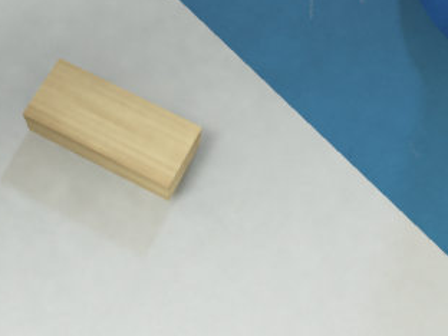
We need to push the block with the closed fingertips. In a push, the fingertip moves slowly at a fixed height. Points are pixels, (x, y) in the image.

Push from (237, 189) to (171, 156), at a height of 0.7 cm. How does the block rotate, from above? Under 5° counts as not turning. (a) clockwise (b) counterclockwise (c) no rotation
c
